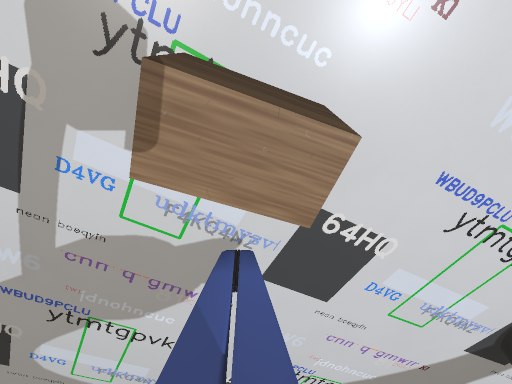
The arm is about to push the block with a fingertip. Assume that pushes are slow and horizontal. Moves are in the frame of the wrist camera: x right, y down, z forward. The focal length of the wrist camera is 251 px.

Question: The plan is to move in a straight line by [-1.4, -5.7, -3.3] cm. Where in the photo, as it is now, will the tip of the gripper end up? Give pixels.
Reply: [198, 132]

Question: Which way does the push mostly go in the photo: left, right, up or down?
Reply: up

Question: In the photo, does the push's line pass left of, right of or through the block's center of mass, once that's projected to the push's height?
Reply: Left of it

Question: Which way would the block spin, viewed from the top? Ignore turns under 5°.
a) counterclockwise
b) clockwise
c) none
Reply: b
